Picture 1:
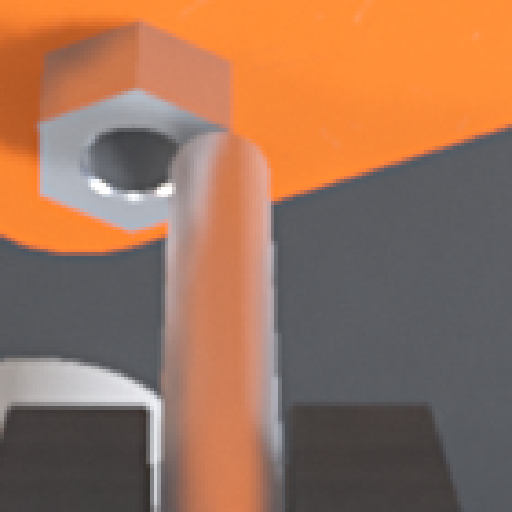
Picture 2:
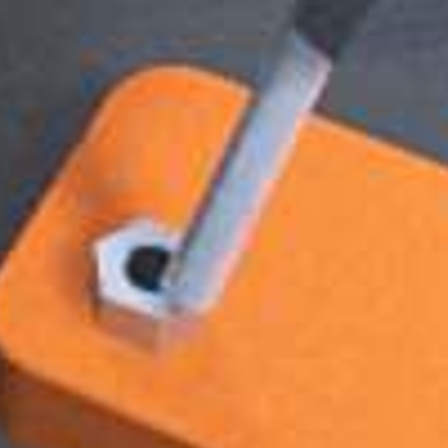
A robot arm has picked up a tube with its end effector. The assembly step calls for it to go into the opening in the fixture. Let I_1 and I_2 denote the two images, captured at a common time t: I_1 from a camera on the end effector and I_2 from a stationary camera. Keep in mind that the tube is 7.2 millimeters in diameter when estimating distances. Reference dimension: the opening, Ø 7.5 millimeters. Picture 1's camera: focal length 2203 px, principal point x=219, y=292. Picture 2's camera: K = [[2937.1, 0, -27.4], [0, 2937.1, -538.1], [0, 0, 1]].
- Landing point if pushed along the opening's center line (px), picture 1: x=219, y=160
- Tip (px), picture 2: x=188, y=292
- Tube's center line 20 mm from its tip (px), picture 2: x=249, y=165
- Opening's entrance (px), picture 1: x=134, y=163
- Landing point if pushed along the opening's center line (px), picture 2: x=187, y=300
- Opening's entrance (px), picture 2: x=153, y=268
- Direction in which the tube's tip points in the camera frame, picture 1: [0.00, -0.51, 0.86]
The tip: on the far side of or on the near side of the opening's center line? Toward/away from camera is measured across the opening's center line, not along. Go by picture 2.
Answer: Near side
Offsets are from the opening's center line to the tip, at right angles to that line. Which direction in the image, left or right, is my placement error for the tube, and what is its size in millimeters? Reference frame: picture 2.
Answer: Right, 4.8 mm
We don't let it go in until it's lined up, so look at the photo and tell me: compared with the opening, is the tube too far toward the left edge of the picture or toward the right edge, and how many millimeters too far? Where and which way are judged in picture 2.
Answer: Toward the right edge, 4.8 mm
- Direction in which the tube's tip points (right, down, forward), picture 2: [-0.35, 0.87, 0.35]
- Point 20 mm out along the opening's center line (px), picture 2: x=168, y=159
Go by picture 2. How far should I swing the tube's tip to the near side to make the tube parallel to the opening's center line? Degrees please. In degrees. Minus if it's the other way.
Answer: -15
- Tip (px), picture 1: x=219, y=175
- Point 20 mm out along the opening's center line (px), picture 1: x=125, y=385
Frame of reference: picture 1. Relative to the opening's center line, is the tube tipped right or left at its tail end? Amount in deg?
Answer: 0 degrees
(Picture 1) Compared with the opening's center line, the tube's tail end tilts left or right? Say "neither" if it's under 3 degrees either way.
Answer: neither
